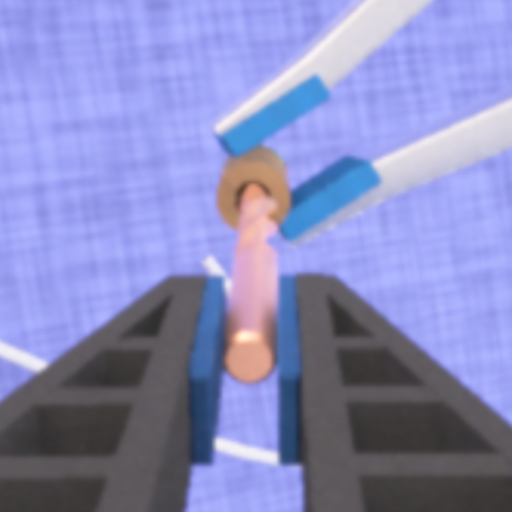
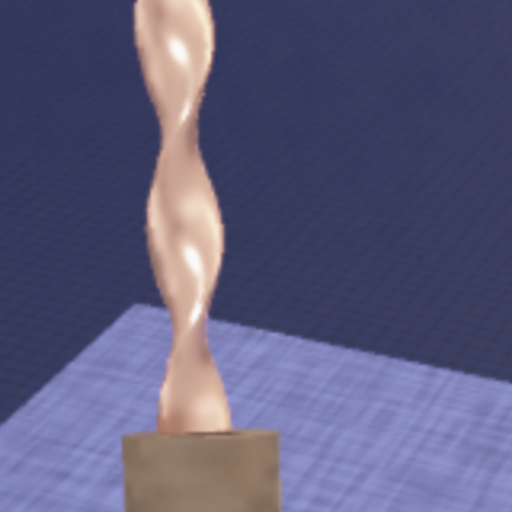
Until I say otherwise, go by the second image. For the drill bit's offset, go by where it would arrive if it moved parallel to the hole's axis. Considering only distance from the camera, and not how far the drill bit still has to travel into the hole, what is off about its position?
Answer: It is too close to the camera
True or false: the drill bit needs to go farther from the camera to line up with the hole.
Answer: True
